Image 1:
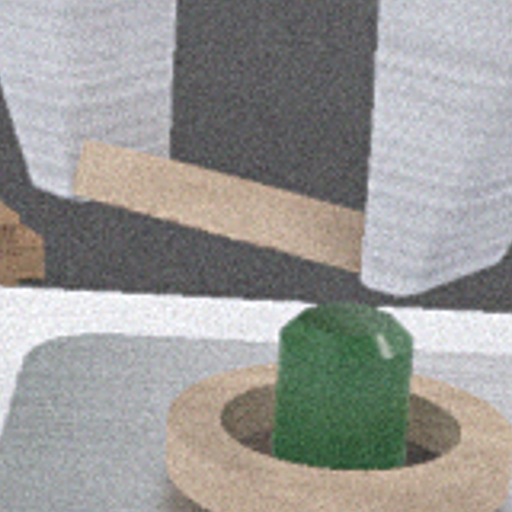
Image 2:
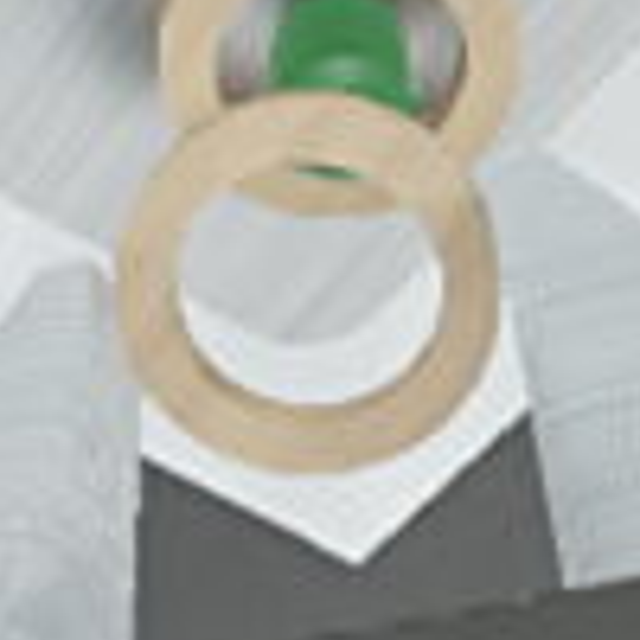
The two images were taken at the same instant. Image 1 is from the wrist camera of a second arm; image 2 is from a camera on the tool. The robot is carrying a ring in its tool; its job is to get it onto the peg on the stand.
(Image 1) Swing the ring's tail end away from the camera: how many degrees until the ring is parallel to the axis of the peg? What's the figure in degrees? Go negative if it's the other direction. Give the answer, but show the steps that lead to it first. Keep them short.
If it were straight, the ring would be seen about 73° from end-on
It's seen about 90° from end-on
Its tail end leans 90 - 73 = 17° farther from the camera, so its leading end points closer to the camera
=> -17

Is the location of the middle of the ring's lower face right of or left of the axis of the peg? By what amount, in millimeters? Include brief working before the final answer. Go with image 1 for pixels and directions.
Leading end at (245, 240), peg at (348, 318)
Gap along the axis ≈ 9.3 mm
Pushed straight on, it lands at (241, 324)
Its miss has a component of 106.5 px left
Scale that way ≈ 9.32 px/mm
Offset = 106.5 / 9.32 = 11.4 mm
=> left, 11.4 mm

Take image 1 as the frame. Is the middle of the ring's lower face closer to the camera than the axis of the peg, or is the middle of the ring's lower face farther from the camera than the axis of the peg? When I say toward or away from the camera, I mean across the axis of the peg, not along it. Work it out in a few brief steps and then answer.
Image 1: leading end at (245, 240), peg at (348, 318)
Image 2: leading end at (308, 280), peg at (346, 132)
Let g be the gap along the axis, d the offset away from image 1's camera, and s the offset to the right in image 1
s ≈ -11.4 mm
In image 1 it looks 7.4 mm out along the axis: 0.94 g + 0.33 d + 0.01 s = 7.4
In image 2 it looks 14.1 mm out along the axis: 0.54 g - 0.59 d - 0.6 s = 14.1
Solving: g = 9.3 mm, d = -3.8 mm
=> closer
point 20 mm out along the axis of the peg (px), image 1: (361, 139)
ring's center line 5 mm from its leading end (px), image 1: (258, 194)
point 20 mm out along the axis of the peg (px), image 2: (358, 250)
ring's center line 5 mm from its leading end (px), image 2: (305, 295)
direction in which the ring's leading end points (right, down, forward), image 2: [0.13, -0.35, 0.93]
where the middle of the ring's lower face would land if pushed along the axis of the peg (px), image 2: (305, 226)
